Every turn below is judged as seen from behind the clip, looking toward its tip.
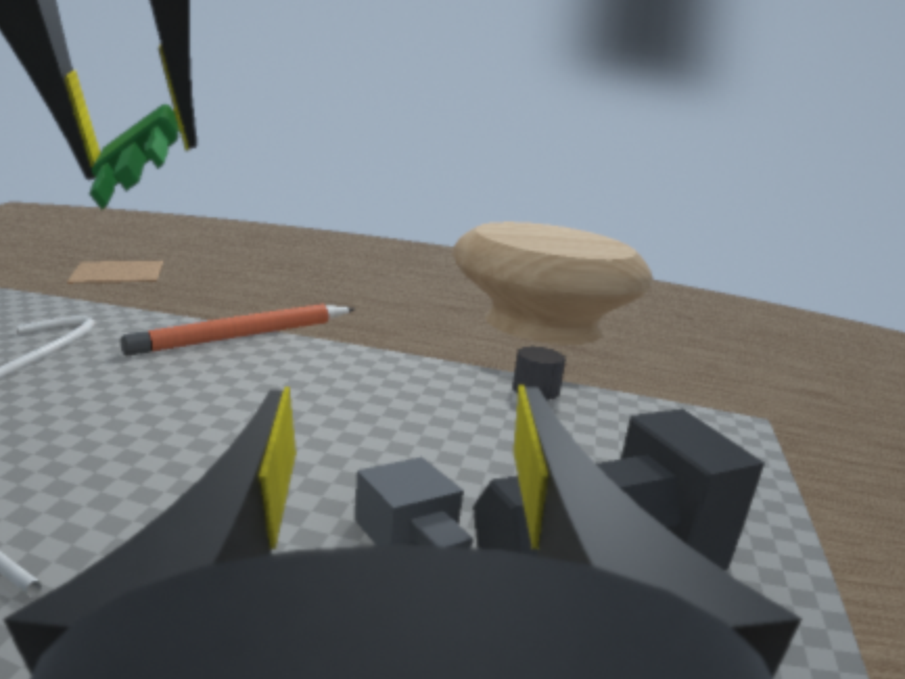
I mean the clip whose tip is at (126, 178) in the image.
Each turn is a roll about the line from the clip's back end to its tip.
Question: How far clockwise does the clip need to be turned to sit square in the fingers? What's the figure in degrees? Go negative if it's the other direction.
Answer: -20
